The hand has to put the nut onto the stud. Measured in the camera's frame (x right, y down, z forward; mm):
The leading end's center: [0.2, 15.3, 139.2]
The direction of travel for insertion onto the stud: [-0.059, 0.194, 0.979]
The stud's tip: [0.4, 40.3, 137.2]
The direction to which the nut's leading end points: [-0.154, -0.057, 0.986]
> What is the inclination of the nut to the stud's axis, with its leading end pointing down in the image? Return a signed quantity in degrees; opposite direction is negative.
-14.3
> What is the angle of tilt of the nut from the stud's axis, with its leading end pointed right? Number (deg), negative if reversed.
-5.6
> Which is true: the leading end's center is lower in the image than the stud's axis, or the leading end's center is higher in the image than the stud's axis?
Higher
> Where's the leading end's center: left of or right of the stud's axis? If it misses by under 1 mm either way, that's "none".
none
